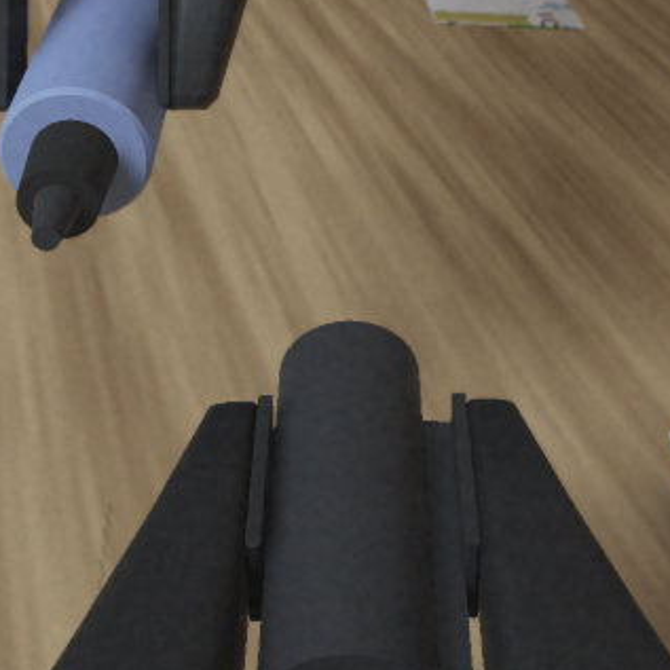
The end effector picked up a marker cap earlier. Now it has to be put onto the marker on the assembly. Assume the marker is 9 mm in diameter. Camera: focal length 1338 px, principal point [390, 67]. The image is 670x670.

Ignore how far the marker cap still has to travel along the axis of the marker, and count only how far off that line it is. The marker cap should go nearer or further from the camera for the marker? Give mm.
Nearer, 5 mm.

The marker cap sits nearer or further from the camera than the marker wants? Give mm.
Further, 5 mm.

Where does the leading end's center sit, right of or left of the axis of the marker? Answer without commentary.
right

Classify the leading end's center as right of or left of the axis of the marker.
right
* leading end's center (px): [349, 374]
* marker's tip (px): [45, 239]
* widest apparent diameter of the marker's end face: 29 px
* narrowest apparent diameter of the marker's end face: 23 px
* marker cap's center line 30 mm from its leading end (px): [347, 649]
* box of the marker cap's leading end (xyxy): [279, 318, 418, 427]
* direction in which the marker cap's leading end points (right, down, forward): [-0.02, -0.47, 0.88]
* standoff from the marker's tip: 7 mm
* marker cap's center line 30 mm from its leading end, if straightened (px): [347, 649]
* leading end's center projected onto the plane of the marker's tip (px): [349, 325]
